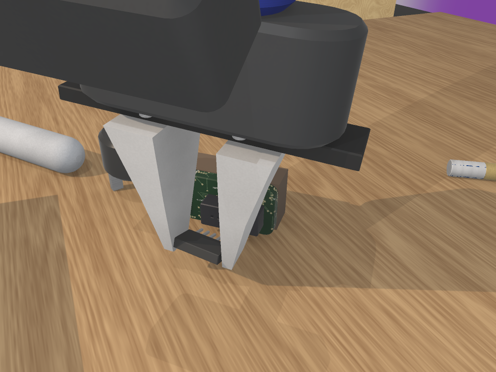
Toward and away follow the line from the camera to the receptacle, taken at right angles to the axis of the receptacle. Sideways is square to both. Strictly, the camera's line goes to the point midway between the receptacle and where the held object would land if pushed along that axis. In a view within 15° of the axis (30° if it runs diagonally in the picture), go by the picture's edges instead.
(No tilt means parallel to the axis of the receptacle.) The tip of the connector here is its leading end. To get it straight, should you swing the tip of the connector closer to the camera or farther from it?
closer
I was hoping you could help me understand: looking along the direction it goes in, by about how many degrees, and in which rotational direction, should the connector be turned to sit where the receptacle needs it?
4.2° counterclockwise
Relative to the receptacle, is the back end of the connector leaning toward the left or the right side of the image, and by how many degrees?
Toward the left side, 12.7 degrees
